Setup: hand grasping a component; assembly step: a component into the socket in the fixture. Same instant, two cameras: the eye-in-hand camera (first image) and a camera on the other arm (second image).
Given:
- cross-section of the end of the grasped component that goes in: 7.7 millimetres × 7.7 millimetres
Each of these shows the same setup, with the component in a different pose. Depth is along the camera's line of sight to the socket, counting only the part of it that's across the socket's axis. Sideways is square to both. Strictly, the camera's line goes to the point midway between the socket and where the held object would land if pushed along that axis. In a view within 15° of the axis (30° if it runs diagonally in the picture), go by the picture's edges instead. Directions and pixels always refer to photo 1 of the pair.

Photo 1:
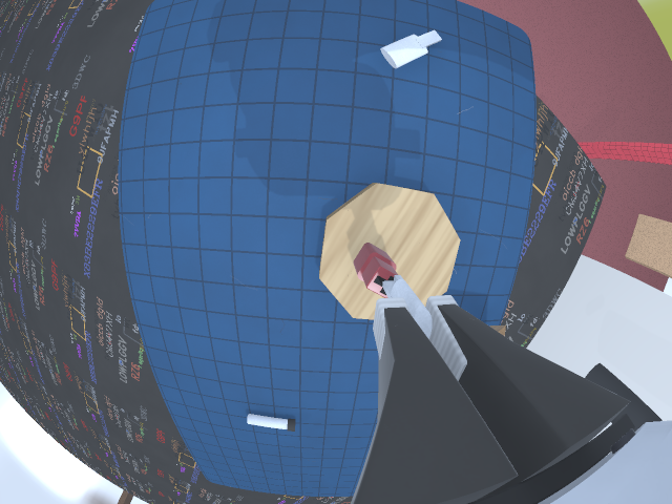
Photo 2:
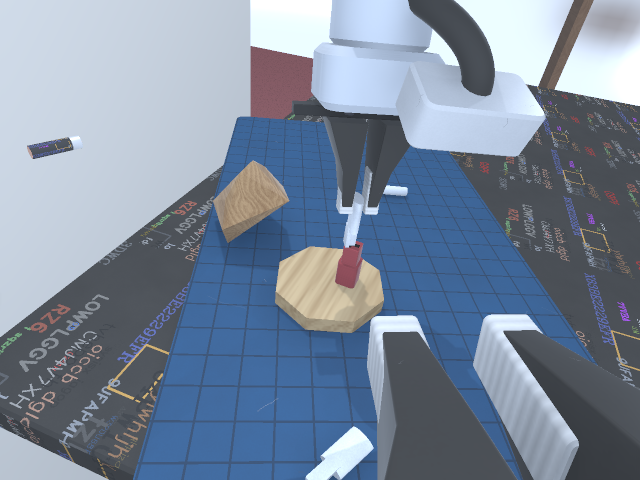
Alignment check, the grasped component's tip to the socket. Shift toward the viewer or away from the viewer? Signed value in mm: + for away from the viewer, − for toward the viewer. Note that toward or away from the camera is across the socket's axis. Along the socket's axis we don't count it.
-2

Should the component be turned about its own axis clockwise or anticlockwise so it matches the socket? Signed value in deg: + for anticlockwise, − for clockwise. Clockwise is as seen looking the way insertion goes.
-31.1

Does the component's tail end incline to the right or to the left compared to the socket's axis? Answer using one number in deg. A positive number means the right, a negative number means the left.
0.0

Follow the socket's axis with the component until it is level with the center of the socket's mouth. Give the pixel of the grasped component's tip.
x=390, y=283

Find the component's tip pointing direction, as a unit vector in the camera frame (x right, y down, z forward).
[-0.04, -0.27, 0.96]

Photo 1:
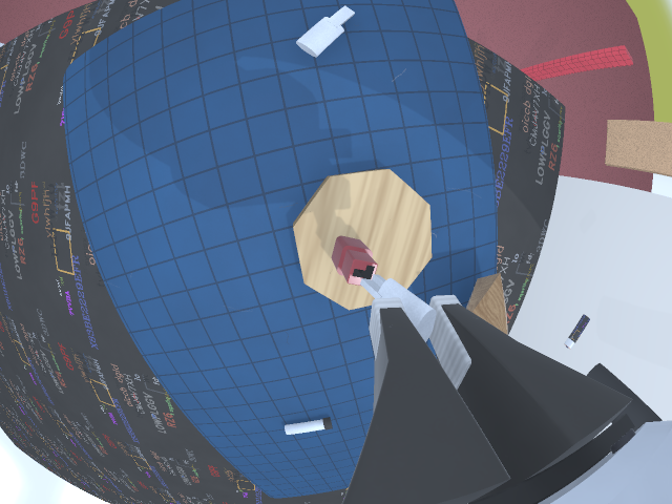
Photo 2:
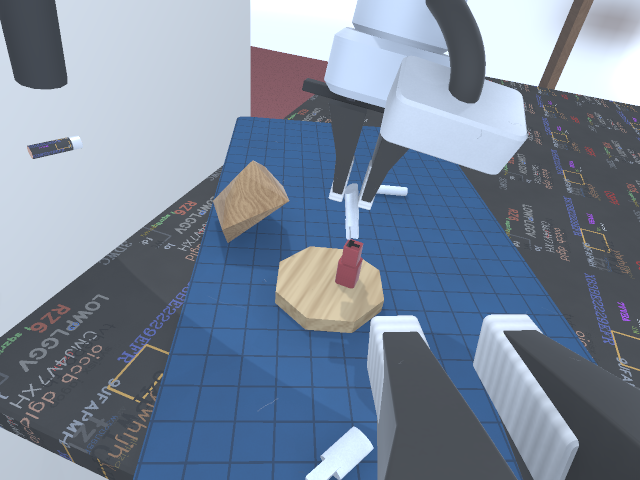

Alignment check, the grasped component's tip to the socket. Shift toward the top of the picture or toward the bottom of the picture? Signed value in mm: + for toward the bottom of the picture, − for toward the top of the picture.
-2

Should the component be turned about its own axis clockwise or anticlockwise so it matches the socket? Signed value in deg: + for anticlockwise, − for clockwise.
1.6

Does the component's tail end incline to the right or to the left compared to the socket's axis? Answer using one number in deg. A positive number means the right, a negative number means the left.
11.0

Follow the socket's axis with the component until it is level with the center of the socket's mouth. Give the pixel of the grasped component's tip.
x=365, y=277

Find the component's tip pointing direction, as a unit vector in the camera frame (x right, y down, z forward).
[-0.34, -0.31, 0.89]

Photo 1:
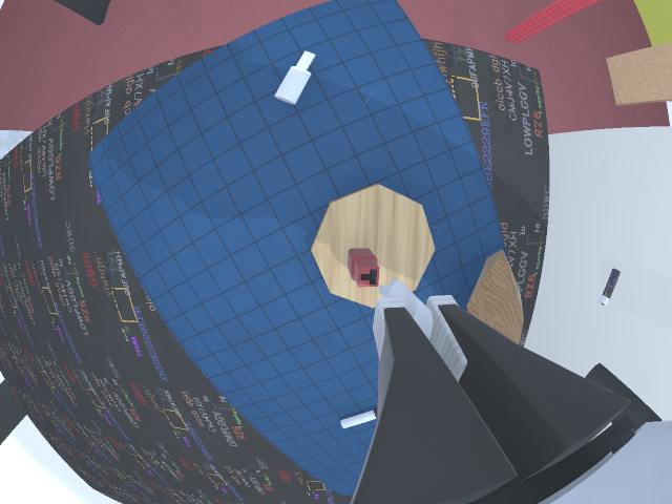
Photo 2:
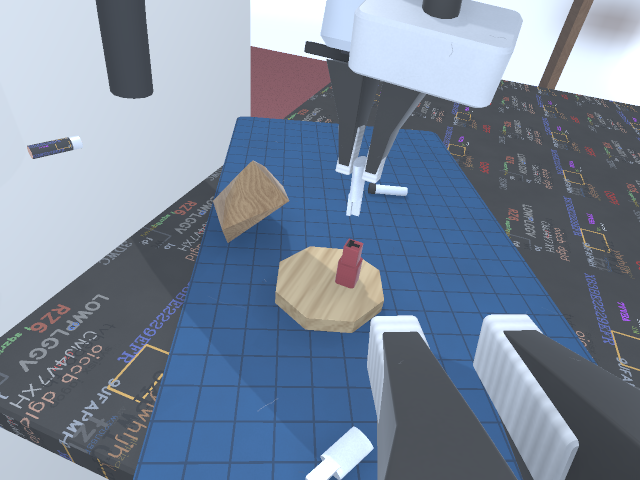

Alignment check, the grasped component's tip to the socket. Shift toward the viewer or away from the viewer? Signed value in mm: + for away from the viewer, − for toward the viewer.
3

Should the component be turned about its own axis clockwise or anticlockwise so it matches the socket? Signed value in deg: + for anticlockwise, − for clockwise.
0.0

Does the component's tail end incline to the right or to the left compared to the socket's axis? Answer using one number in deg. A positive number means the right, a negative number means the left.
2.5

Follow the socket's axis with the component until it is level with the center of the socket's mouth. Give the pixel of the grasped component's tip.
x=374, y=267

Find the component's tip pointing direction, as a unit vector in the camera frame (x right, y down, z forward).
[-0.09, -0.21, 0.97]

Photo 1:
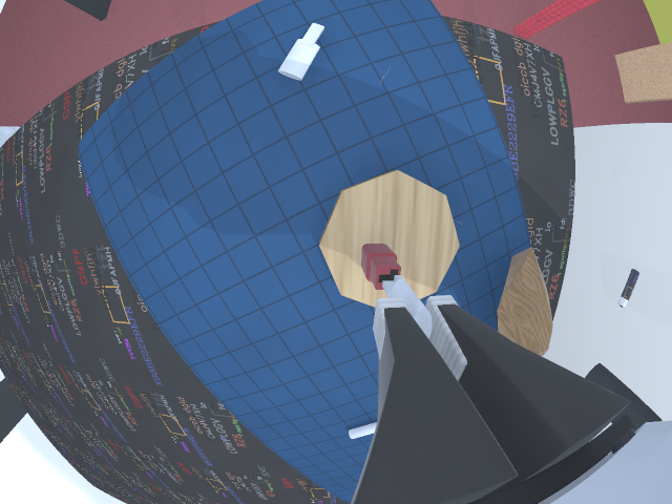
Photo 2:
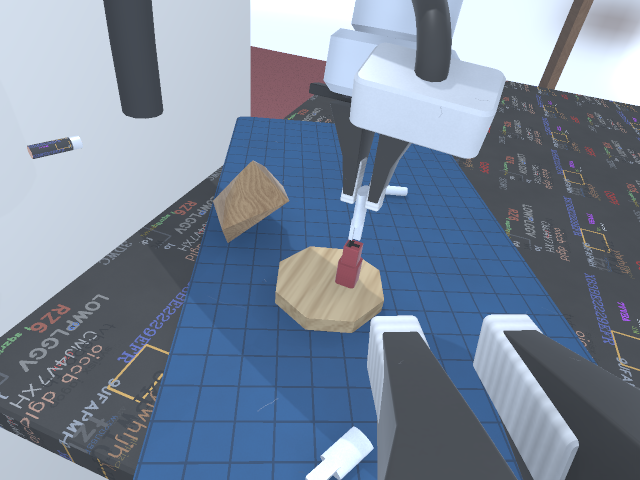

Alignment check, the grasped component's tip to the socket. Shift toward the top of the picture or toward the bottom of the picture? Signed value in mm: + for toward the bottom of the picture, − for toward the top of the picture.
0

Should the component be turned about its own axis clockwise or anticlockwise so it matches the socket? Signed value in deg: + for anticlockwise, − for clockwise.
0.0

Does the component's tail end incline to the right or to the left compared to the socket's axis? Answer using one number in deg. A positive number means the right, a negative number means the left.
0.3

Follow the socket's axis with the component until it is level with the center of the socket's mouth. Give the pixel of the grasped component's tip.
x=388, y=278

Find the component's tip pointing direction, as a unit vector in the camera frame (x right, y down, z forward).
[-0.04, -0.27, 0.96]

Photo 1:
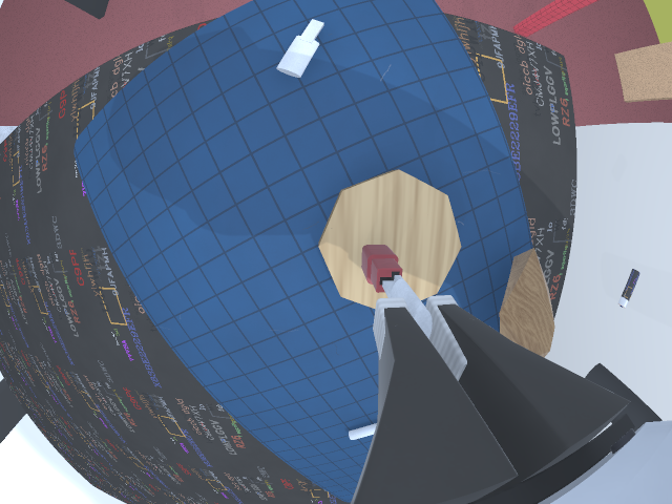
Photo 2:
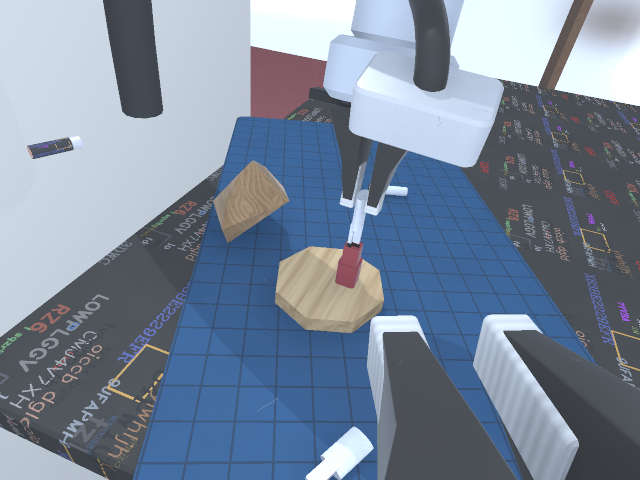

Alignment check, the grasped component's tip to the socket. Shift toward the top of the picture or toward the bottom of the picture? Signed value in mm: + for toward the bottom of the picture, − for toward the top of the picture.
0

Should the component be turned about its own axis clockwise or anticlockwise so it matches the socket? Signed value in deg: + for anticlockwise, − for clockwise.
0.0

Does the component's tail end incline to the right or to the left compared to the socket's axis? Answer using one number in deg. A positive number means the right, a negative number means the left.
0.0

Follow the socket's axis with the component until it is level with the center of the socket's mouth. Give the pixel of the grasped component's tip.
x=389, y=280

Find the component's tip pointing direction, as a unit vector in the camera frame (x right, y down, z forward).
[-0.04, -0.27, 0.96]

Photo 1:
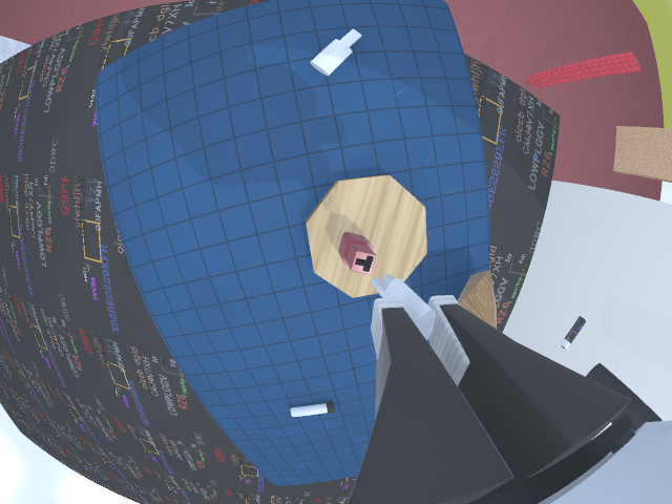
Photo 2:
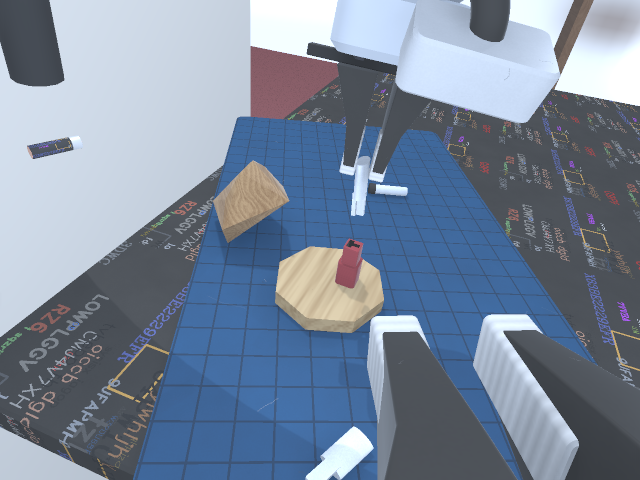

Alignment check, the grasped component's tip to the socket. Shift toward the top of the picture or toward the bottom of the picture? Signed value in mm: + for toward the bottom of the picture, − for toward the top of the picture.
1

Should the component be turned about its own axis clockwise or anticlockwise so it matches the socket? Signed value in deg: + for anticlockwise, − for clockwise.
0.7

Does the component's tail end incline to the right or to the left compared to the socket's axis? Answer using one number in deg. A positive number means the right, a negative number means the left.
4.7

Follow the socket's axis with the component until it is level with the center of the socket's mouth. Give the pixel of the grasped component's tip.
x=365, y=260

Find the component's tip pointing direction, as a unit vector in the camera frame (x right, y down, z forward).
[-0.20, -0.31, 0.93]
